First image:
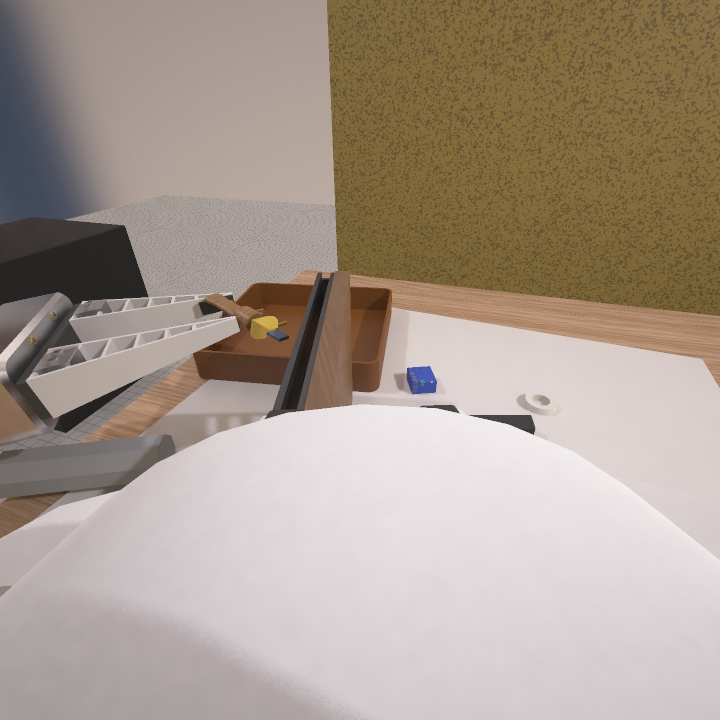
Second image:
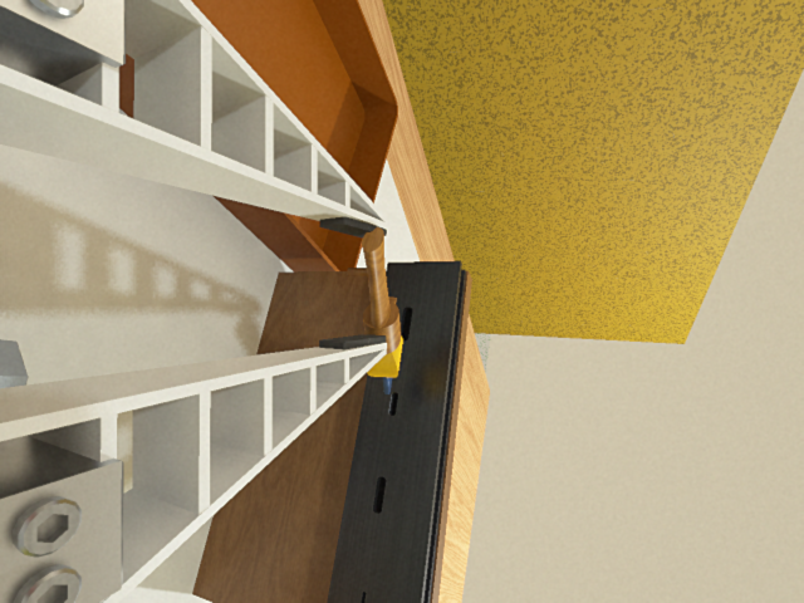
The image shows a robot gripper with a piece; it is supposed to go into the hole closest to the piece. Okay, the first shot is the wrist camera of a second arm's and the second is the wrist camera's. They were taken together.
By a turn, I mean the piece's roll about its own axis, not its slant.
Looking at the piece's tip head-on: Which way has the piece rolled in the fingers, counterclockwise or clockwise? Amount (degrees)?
counterclockwise, 2 deg
